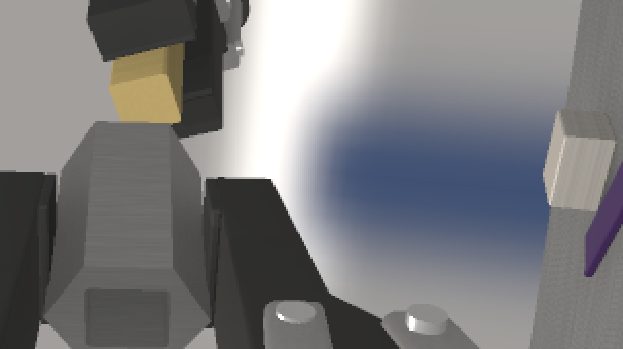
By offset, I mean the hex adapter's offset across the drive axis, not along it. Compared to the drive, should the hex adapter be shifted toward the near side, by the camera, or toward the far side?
Toward the far side, 4.4 mm.
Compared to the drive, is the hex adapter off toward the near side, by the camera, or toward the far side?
Toward the near side, 4.4 mm.
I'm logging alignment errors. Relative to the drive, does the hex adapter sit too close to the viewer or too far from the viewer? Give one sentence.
It sits too close to the viewer.
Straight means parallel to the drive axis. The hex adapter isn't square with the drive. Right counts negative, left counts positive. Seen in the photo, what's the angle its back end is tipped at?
-3°
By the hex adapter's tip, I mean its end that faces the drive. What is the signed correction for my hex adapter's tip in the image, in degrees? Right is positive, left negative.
3°
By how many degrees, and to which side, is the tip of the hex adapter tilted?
3° to the left
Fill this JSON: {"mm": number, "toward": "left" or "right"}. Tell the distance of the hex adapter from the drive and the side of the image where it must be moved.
{"mm": 1.6, "toward": "right"}
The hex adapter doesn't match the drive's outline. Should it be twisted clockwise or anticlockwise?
anticlockwise
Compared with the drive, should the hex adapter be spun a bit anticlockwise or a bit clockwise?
anticlockwise
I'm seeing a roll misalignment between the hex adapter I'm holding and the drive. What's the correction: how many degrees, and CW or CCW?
19° CCW
